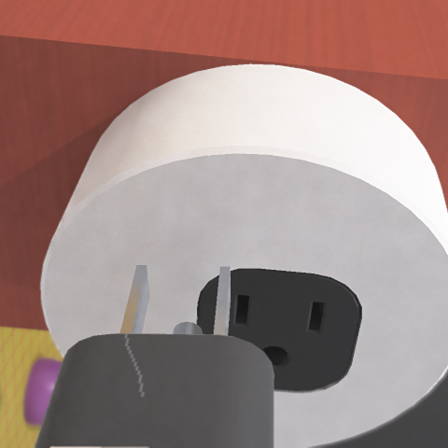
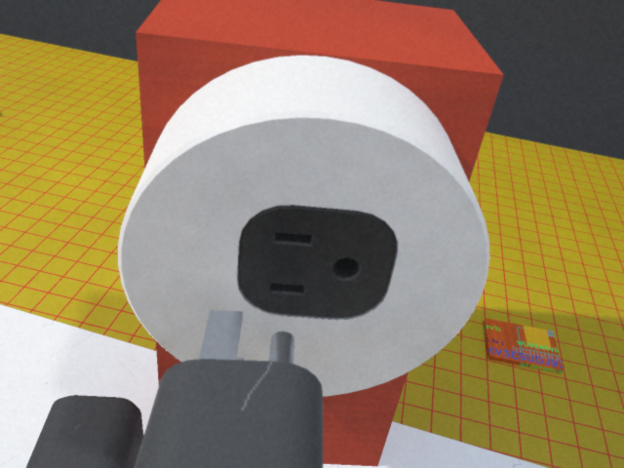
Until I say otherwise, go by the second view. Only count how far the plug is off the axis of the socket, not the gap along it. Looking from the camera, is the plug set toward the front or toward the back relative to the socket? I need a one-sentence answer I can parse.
It is set toward the back.
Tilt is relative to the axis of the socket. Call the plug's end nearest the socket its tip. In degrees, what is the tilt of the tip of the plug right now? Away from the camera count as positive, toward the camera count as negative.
+2.3°
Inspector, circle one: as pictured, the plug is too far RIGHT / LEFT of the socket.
Left
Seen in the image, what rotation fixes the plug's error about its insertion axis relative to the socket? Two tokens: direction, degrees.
clockwise 4.0
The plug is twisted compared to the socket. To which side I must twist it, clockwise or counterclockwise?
Clockwise
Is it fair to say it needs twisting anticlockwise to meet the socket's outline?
No
